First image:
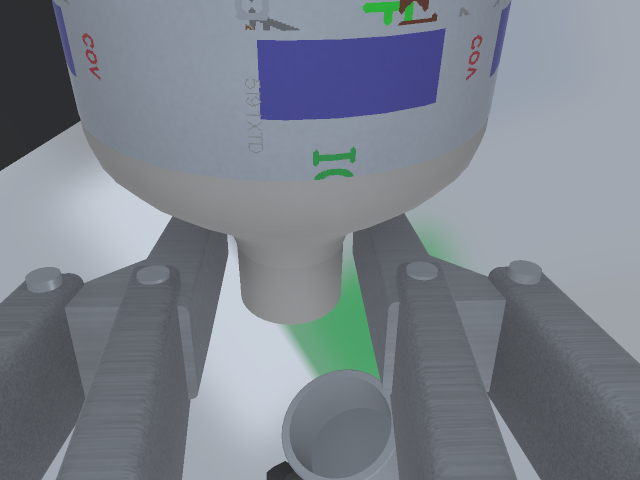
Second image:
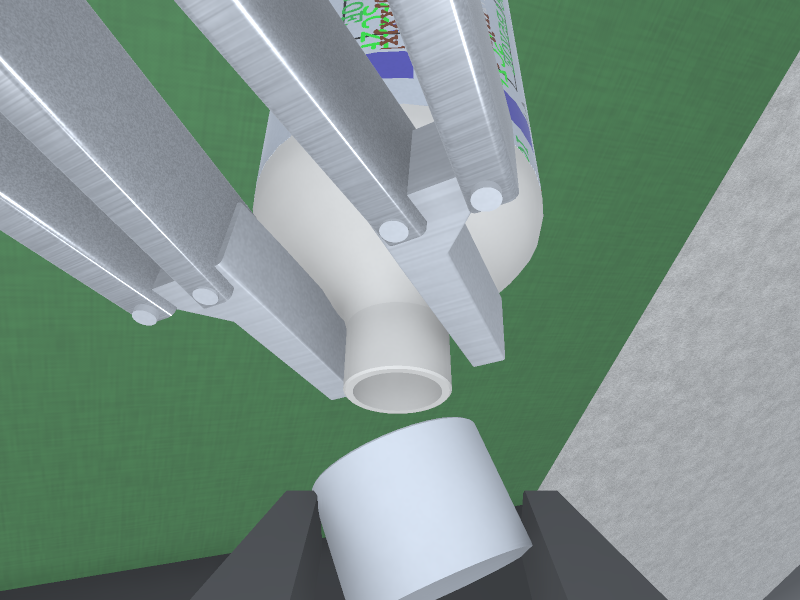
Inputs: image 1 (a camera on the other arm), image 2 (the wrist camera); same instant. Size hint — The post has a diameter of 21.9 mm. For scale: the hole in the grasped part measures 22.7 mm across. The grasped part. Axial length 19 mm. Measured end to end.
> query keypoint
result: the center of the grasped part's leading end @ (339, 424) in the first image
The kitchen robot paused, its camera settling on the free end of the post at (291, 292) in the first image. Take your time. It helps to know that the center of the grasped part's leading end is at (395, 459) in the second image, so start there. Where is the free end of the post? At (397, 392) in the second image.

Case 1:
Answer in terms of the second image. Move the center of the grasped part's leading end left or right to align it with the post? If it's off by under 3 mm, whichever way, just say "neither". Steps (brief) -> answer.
Leading end at (395, 459), post at (397, 392)
Gap along the axis ≈ 21.1 mm
Pushed straight on, it lands at (396, 339)
Its miss has a component of 1.6 px left
Scale that way ≈ 5.36 px/mm
Offset = 1.6 / 5.36 = 0.3 mm
So: neither
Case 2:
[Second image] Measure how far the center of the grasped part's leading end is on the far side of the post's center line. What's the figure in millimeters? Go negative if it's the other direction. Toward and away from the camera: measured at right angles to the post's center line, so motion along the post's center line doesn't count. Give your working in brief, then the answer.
The second image: leading end at (395, 459), post at (397, 392)
The first image: leading end at (339, 424), post at (291, 292)
Let g be the gap along the axis, d the offset away from the second image's camera, and s the offset to the right in the second image
s ≈ -0.3 mm
In the second image it looks 10.0 mm out along the axis: 0.91 g + 0.42 d = 10.0
In the first image it looks 28.5 mm out along the axis: 0.77 g - 0.56 d - 0.3 s = 28.5
Solving: g = 21.0 mm, d = -21.8 mm
So: -21.8
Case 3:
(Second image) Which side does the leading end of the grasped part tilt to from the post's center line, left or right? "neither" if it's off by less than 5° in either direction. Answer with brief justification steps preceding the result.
Leading end at (395, 459)
10 mm back along its center line: (420, 523)
If it were straight, that would be at (395, 528)
The difference has a component of 25.7 px right
At about 6.96 px/mm, that's 25.7 / 6.96 = 3.7 mm
Its rear end leans asin(3.7 / 10) = 22° that way, so its leading end points left
So: Left
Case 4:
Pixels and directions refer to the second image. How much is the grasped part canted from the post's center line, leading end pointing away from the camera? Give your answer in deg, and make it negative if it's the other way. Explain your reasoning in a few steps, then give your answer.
If it were straight, the grasped part would be seen about 71° from end-on
It's seen about 74° from end-on
Its rear end leans 74 - 71 = 3° away from the camera, so its leading end points toward the camera
So: -3
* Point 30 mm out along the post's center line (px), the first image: (292, 385)
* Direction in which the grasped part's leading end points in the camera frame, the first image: [-0.29, -0.65, -0.70]
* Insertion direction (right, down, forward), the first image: [0.02, -0.83, -0.56]
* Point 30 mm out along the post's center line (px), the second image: (396, 551)
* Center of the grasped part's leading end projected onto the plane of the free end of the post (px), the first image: (343, 354)
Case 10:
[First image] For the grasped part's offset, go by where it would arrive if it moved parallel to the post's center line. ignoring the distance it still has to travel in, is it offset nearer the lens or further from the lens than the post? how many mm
nearer the lens, 18.6 mm
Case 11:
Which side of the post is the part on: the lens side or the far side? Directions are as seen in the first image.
the lens side
